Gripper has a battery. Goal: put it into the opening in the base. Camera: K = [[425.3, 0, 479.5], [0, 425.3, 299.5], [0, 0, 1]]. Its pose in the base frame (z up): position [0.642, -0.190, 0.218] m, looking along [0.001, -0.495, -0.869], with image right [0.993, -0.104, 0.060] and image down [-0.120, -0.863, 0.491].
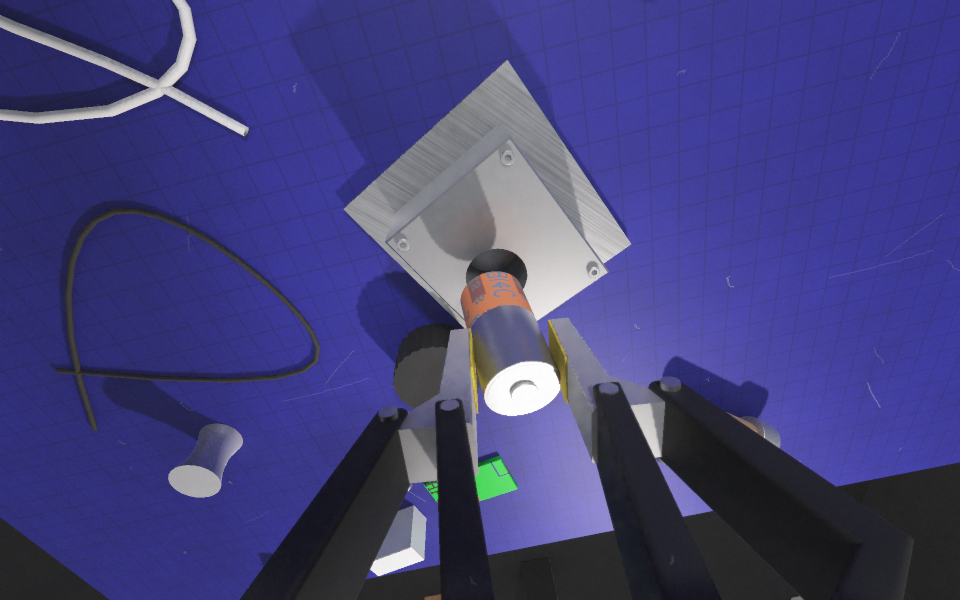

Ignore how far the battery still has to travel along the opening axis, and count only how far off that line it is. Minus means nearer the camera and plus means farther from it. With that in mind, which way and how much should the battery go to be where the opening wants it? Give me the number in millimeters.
-0.8 mm
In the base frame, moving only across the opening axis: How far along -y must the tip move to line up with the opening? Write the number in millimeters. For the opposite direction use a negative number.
-1.1
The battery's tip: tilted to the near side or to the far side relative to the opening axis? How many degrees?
10° to the near side
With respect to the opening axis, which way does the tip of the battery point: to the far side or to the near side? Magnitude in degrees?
10° to the near side
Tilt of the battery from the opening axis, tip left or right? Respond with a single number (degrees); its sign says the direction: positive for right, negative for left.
-6
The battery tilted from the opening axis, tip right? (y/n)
no
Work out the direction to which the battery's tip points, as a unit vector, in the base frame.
[-0.11, 0.16, -0.98]
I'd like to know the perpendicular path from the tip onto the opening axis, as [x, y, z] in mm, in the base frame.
[3.6, 1.1, 0.0]
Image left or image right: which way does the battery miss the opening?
Image left
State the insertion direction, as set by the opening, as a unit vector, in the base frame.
[0.00, 0.00, -1.00]
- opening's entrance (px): (496, 277)
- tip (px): (491, 297)
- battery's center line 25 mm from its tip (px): (505, 338)
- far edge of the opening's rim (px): (501, 303)
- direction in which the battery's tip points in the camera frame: [-0.19, -0.61, 0.77]
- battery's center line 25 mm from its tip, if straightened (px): (497, 330)
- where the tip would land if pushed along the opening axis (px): (488, 280)
